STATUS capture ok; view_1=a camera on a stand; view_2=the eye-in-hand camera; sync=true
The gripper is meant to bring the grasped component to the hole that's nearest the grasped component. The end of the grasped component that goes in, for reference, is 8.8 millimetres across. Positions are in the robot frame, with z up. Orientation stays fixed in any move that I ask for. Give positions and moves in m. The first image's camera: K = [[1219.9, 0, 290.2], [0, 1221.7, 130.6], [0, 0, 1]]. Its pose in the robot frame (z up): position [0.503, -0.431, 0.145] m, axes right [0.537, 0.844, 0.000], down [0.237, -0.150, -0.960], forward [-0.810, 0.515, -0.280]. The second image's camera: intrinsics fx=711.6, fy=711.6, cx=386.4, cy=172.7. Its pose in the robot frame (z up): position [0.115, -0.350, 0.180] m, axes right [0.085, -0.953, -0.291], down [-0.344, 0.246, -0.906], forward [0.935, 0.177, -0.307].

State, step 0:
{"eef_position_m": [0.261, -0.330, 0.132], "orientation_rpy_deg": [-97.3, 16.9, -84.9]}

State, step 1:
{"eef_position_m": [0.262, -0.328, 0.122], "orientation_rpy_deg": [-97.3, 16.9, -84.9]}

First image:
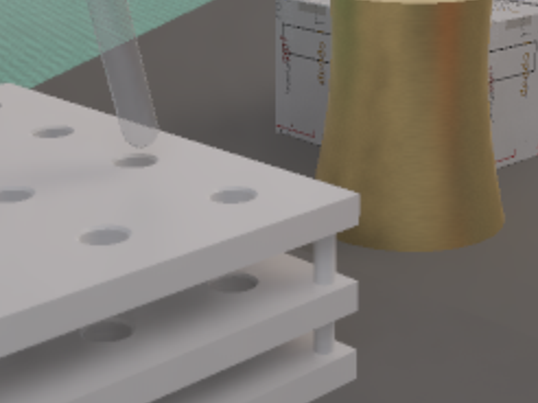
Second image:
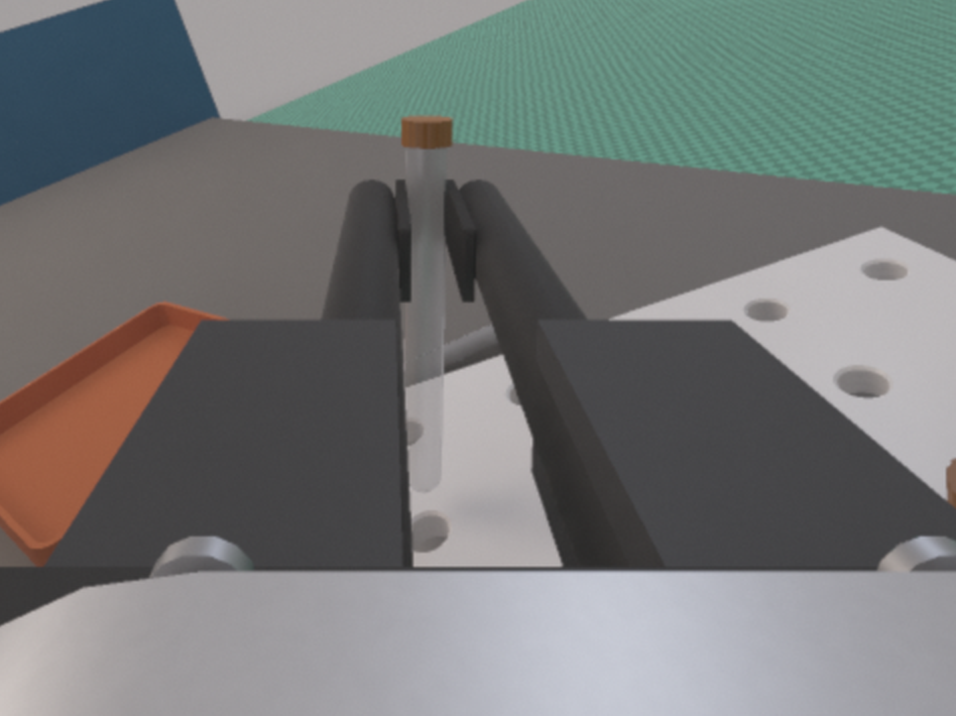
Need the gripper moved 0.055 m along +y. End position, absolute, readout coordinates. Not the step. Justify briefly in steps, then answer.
Now at [0.262, -0.328, 0.122]
Move by [0.000, 0.055, 0.000]
x: 0.262 + 0.000 = 0.262
y: -0.328 + 0.055 = -0.273
z: 0.122 + 0.000 = 0.122
Answer: [0.262, -0.273, 0.122]
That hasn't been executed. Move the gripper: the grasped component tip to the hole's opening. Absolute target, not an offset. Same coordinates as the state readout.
[0.255, -0.328, 0.116]
